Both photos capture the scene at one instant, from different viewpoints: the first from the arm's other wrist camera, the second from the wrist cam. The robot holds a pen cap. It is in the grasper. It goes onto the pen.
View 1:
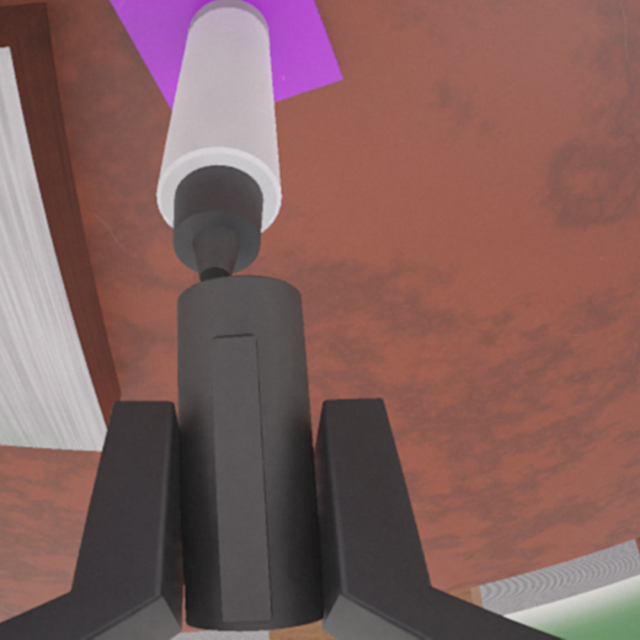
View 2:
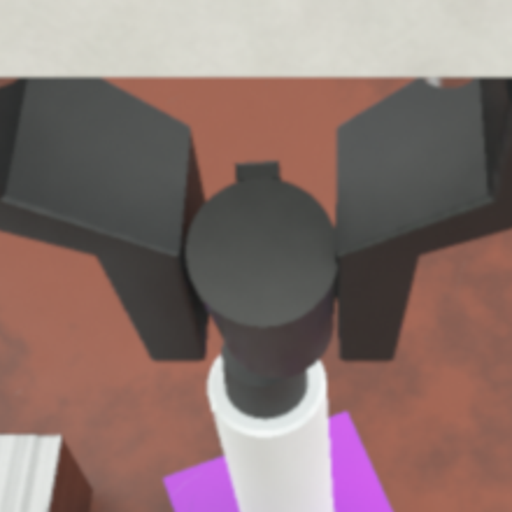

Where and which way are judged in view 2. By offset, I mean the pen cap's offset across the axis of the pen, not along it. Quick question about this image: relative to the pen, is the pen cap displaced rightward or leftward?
It's displaced rightward.
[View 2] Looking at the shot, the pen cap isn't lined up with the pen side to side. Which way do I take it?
Left
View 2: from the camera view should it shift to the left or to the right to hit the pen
to the left
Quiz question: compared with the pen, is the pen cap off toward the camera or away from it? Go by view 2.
Toward it
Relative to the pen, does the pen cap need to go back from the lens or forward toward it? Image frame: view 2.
Back from the lens, 1 mm.
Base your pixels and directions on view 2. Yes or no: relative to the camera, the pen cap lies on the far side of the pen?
No
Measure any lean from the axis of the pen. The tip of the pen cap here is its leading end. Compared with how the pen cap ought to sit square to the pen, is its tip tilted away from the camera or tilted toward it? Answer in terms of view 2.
Away from the camera
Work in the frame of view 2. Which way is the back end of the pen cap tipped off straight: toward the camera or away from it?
The back end is tipped toward the camera.
